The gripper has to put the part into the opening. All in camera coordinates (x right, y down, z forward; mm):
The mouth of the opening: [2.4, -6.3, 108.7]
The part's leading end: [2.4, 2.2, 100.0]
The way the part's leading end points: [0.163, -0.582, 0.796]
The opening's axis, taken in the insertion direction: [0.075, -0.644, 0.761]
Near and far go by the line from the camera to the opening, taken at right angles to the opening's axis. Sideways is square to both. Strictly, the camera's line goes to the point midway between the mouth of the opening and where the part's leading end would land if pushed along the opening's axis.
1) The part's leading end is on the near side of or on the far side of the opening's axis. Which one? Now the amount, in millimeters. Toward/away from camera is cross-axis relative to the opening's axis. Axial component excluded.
Far side, 0.9 mm
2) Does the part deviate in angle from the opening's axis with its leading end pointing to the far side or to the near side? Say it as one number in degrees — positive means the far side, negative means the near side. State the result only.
+4
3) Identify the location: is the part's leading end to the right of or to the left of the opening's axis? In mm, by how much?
Right, 1.0 mm
